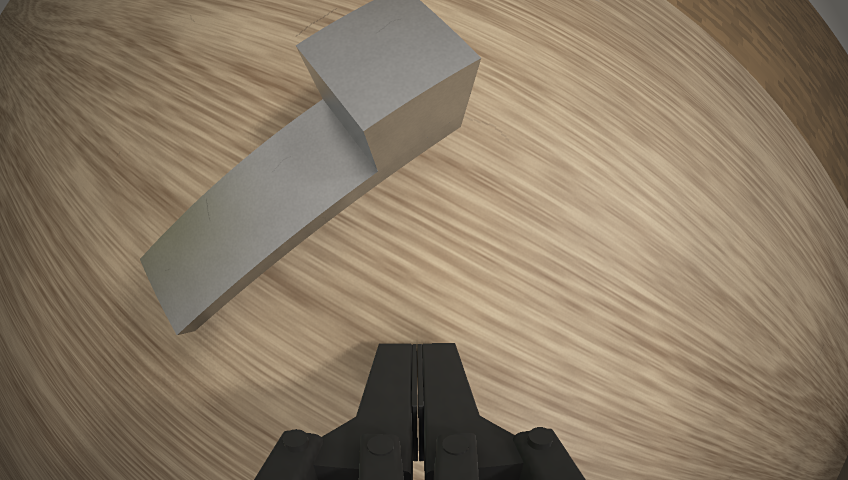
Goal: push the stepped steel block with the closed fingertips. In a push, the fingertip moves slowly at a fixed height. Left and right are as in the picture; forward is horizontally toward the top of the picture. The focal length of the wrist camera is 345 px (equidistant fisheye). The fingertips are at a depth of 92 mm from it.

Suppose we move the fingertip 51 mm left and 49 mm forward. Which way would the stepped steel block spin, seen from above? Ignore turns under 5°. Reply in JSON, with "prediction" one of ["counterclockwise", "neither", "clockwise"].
{"prediction": "clockwise"}
